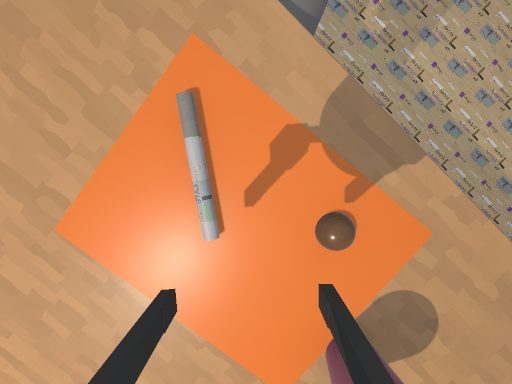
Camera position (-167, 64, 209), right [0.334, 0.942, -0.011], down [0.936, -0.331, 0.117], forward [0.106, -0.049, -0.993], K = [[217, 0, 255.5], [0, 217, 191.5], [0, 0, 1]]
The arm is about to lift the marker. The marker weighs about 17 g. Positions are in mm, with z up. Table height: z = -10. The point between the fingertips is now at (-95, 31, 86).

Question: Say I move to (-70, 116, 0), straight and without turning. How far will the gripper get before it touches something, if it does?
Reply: All the way

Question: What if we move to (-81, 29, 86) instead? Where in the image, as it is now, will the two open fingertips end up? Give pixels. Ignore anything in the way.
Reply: (181, 321) and (322, 317)

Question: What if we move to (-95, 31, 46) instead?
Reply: (195, 268) and (304, 264)

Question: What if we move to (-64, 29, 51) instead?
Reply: (205, 308) and (315, 304)

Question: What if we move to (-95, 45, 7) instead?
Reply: (219, 245) and (309, 242)

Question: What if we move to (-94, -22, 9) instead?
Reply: (156, 269) and (244, 266)

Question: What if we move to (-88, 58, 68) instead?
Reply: (226, 280) and (351, 276)

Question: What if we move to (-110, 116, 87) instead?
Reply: (303, 233) and (453, 228)

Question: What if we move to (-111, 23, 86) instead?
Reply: (153, 280) and (296, 276)
